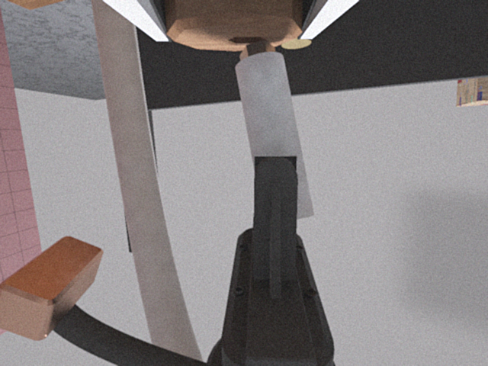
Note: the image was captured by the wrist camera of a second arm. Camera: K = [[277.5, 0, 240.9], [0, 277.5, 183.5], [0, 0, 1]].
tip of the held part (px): (256, 50)
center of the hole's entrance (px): (246, 41)
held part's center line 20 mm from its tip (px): (265, 97)
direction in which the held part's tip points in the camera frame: [-0.18, -0.98, 0.06]
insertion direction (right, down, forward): [-0.02, -0.96, -0.28]
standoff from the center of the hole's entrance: 2.8 mm
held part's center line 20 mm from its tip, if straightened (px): (256, 100)
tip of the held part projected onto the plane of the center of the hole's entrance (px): (256, 43)

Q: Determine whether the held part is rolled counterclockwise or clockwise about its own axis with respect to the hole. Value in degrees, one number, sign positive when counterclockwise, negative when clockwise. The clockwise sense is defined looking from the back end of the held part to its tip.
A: 8

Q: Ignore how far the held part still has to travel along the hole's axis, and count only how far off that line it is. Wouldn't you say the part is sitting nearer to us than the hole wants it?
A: No

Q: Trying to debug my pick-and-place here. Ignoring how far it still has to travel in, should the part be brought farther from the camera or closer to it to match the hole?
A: Closer

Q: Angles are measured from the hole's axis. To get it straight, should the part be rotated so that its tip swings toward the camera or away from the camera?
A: Toward the camera

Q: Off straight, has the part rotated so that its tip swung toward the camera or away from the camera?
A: Away from the camera

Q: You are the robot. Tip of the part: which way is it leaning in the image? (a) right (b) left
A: b

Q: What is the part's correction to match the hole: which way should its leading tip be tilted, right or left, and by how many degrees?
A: Right, 10 degrees

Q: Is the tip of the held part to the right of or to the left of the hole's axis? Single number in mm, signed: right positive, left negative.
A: 4.1
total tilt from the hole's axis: 22°
